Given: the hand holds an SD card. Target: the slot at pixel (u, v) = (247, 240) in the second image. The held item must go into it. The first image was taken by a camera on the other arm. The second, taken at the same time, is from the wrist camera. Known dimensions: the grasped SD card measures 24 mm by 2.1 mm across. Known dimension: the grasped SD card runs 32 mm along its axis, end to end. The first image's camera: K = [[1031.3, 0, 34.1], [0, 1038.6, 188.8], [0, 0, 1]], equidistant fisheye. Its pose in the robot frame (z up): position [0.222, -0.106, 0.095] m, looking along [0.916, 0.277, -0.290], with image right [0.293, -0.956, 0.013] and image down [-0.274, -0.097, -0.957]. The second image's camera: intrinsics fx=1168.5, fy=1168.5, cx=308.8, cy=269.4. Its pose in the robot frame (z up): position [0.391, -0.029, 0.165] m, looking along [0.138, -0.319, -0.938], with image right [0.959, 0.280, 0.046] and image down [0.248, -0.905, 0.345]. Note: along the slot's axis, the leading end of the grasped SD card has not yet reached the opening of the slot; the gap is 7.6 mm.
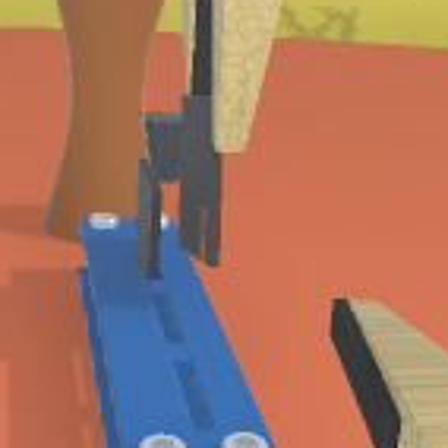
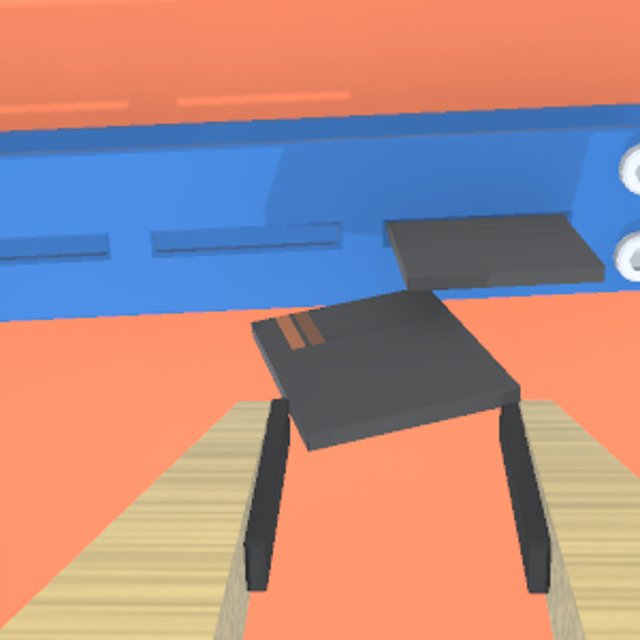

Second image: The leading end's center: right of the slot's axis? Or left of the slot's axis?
Right
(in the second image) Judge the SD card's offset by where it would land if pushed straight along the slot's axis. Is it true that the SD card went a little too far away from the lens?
Yes
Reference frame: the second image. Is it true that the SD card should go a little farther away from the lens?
No
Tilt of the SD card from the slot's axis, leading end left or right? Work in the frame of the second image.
Left
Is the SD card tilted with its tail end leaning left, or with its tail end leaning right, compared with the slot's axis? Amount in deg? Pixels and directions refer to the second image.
Right, 11°
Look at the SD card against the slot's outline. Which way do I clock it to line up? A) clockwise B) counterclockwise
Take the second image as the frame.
A
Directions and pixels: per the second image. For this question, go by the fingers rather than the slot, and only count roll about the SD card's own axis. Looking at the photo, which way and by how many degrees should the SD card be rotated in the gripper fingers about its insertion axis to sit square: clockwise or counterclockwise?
clockwise, 5°
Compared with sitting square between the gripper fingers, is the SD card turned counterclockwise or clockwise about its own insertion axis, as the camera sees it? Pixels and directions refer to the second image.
Counterclockwise
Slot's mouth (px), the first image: (165, 314)
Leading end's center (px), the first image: (197, 256)
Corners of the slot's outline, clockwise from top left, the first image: (150, 290), (164, 290), (182, 342), (167, 342)
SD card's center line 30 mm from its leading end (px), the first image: (201, 106)
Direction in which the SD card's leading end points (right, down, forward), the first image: [-0.01, 0.99, 0.11]
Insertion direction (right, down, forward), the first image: [-0.01, 0.96, 0.29]
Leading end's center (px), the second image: (340, 310)
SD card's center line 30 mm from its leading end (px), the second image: (410, 411)
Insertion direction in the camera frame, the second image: [-0.05, -0.34, 0.94]
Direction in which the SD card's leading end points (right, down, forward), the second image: [-0.23, -0.33, 0.92]
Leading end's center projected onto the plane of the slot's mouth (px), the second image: (336, 289)
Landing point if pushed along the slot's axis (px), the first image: (195, 291)
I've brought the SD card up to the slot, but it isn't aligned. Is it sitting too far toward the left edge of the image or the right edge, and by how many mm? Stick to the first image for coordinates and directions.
The right edge, 6 mm
